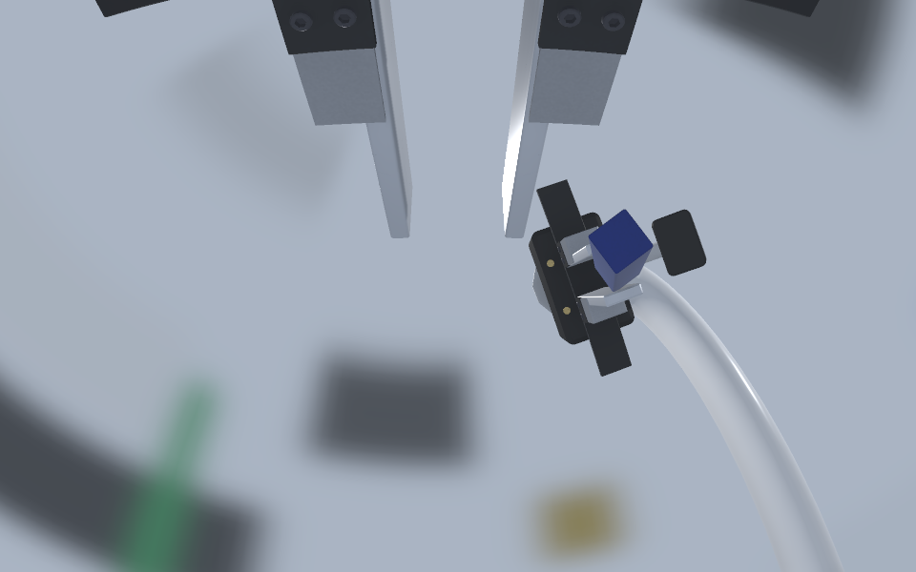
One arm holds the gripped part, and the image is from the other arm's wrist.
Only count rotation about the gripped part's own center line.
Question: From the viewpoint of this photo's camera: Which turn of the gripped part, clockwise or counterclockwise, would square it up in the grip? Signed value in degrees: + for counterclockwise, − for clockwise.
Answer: -17

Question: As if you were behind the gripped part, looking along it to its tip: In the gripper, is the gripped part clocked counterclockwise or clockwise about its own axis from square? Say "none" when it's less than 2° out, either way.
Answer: Clockwise

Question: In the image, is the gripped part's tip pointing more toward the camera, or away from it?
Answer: Toward
